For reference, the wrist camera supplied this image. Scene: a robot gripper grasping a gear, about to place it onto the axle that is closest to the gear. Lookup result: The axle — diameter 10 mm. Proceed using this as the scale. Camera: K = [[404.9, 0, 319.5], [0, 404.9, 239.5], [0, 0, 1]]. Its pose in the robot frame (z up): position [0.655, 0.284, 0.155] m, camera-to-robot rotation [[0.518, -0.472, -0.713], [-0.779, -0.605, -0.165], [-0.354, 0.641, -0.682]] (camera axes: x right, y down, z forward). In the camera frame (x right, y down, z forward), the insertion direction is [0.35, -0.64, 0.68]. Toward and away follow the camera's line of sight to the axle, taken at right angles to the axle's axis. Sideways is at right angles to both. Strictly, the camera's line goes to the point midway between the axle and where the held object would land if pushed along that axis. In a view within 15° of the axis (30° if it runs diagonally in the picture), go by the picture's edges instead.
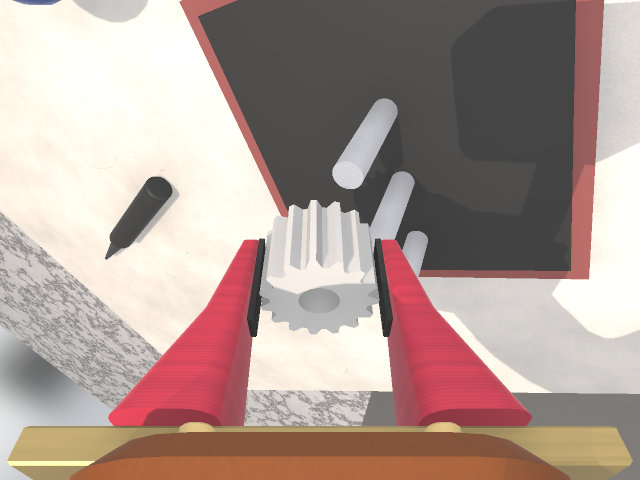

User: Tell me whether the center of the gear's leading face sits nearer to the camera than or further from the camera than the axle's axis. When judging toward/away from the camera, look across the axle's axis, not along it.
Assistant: further
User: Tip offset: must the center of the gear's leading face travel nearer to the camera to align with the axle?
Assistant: yes
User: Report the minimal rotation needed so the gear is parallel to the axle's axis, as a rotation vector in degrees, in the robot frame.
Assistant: [-18, -11, 0]
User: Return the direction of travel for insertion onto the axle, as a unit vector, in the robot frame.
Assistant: [0.00, 0.00, -1.00]
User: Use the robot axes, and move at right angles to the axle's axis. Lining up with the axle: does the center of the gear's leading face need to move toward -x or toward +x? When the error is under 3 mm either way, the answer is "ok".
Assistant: +x
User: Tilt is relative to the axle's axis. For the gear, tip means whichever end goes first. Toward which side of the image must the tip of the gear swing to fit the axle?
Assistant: Right
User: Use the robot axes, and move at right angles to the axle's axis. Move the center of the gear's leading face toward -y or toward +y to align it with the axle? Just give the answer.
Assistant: +y
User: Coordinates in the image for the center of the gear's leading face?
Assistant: [319, 240]
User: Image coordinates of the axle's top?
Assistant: [347, 175]
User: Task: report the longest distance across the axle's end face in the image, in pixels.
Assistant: 32
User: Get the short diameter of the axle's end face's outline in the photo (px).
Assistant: 26
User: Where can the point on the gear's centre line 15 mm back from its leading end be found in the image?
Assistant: [319, 280]
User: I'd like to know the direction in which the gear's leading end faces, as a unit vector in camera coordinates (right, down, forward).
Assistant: [0.00, -0.69, 0.72]
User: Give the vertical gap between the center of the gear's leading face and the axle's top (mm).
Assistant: 20.8
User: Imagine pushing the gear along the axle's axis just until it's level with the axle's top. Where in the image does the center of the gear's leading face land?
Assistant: [342, 199]
